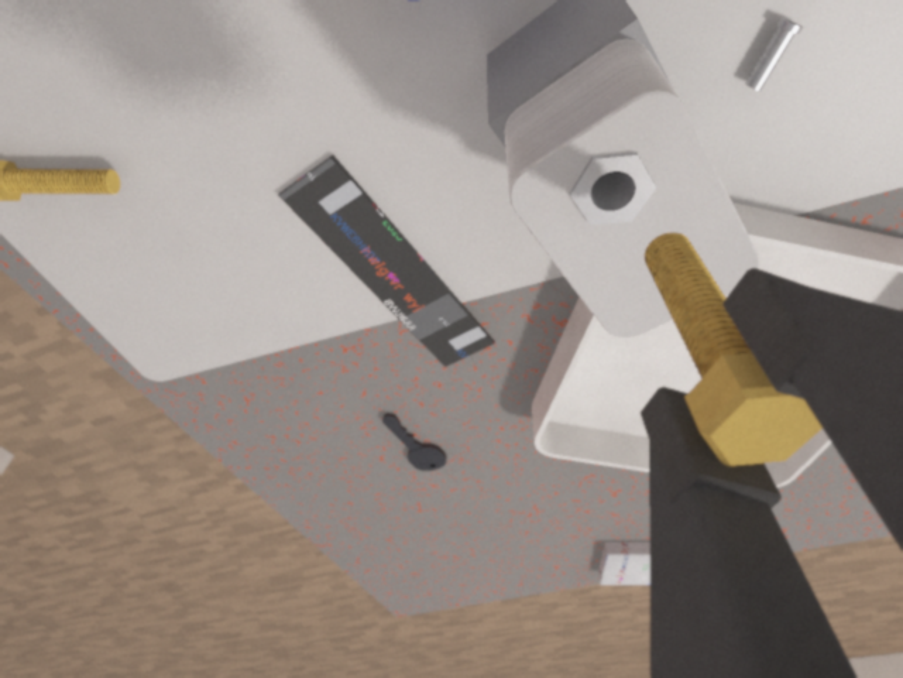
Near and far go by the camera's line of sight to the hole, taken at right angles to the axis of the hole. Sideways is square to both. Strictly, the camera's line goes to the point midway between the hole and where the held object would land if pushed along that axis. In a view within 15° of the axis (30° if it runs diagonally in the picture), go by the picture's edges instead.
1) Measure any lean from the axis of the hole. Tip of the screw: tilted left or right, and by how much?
Left by 4°

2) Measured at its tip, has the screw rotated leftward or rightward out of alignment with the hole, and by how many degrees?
Leftward, 4°

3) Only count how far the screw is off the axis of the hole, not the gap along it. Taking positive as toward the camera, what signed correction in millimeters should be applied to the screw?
+6.5 mm

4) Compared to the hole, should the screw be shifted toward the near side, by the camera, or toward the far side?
Toward the near side, 6.5 mm.

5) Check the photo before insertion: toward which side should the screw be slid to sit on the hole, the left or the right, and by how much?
The left, 6.1 mm

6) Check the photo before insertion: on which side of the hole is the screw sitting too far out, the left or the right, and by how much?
The right, 6.1 mm

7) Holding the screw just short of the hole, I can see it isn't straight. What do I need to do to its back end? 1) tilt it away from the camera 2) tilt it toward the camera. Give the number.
1

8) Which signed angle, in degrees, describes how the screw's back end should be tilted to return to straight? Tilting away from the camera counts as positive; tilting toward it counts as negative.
+3°
